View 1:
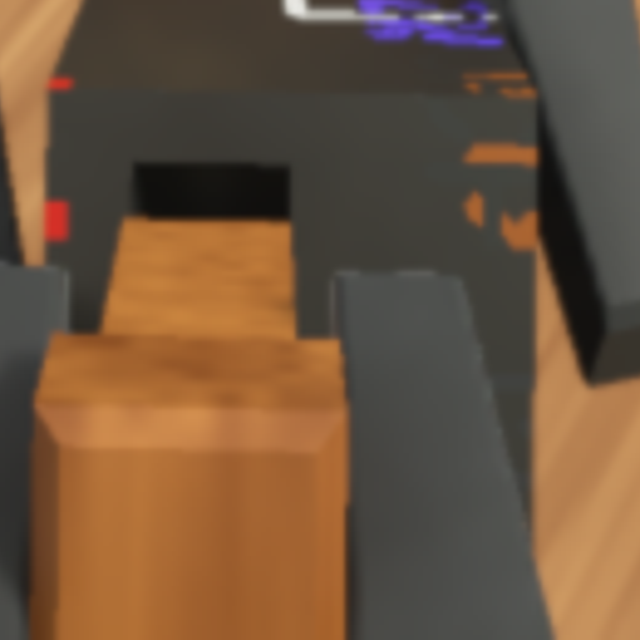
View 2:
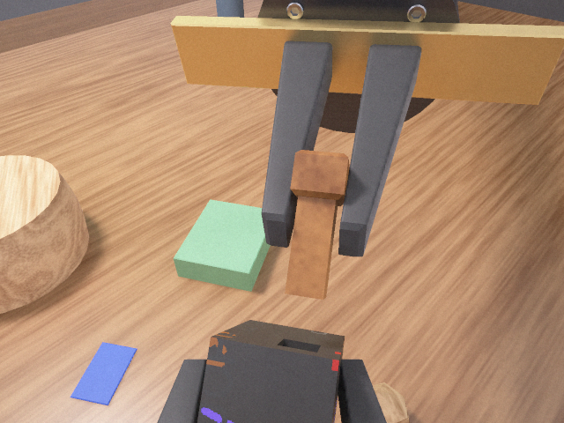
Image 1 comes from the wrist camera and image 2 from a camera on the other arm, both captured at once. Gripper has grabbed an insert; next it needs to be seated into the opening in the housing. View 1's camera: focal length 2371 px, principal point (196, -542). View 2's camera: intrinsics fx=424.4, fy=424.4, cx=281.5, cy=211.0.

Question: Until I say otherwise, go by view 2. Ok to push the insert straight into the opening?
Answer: Yes. It's lined up and straight, so slide it straight in.
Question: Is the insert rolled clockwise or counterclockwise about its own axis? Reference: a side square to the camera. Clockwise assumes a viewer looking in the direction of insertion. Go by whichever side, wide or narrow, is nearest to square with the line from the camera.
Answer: clockwise
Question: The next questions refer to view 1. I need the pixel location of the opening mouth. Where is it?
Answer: (210, 242)
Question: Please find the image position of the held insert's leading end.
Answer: (205, 305)
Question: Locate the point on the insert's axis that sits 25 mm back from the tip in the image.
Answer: (190, 532)
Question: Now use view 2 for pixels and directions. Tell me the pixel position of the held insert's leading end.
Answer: (306, 295)
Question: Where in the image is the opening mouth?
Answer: (299, 345)
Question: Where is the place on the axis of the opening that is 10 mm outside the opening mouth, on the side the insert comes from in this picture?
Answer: (306, 294)
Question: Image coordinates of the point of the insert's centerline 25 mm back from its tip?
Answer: (322, 175)
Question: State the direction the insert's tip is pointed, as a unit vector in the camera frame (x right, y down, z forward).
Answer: [-0.14, 0.98, -0.11]
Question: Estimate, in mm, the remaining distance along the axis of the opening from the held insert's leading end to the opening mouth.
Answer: 9.8 mm
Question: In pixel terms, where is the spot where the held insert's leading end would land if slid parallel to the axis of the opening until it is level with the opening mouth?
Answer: (299, 345)
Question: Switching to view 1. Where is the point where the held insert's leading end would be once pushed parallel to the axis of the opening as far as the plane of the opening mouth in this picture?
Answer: (210, 242)
